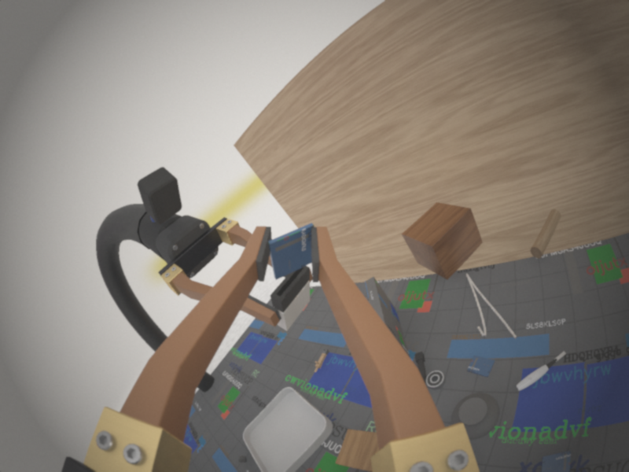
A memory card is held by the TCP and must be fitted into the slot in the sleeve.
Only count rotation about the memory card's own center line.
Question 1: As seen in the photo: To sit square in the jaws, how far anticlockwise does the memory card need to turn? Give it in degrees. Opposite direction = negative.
-30

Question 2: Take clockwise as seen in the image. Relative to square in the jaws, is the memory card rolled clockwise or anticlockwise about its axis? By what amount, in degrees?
Anticlockwise, 30°

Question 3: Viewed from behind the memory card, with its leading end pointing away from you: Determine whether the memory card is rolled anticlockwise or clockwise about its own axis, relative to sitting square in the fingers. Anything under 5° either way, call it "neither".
Anticlockwise

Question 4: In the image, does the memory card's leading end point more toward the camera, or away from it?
Away
